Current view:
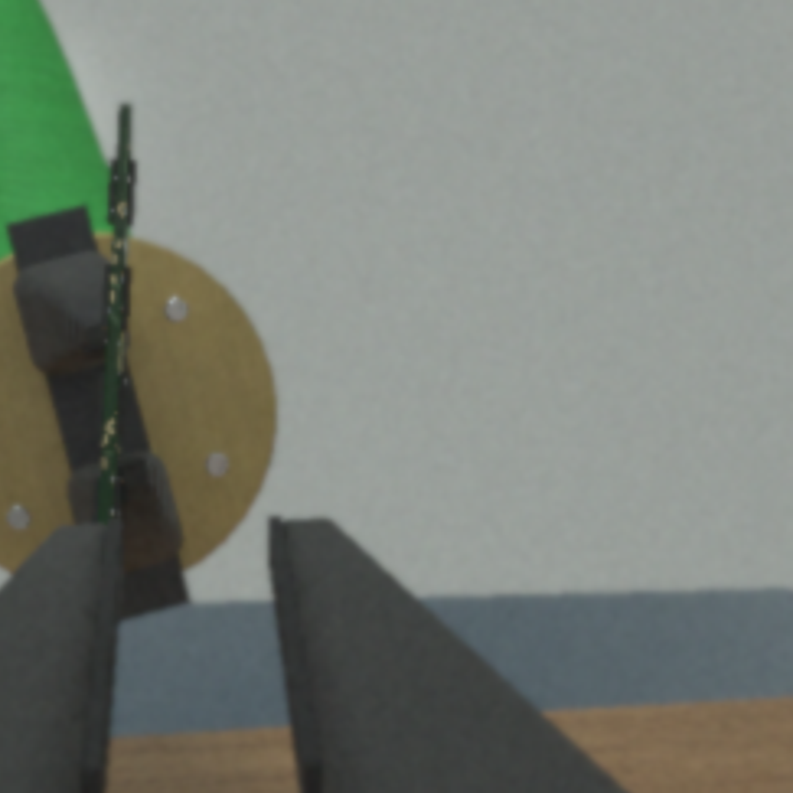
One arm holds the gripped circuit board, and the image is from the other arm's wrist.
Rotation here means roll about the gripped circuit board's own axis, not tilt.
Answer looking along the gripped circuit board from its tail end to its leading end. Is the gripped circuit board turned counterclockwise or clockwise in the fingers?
Counterclockwise
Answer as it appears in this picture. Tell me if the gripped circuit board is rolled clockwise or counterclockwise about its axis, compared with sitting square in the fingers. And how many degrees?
Clockwise, 18°
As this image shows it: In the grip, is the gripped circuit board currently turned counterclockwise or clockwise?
Clockwise
